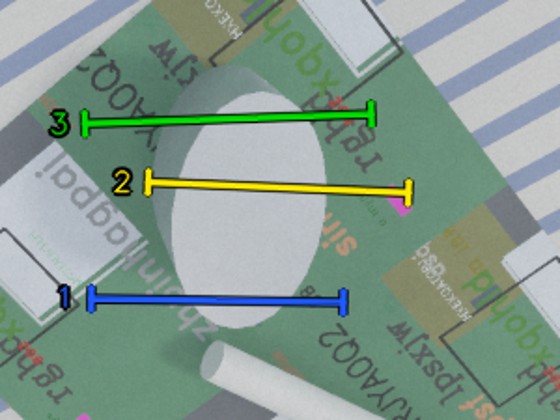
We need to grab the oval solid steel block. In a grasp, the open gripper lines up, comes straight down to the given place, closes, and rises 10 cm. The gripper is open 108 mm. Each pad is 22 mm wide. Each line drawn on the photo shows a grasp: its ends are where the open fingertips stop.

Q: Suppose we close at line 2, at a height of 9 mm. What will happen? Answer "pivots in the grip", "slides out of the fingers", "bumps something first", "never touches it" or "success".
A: success
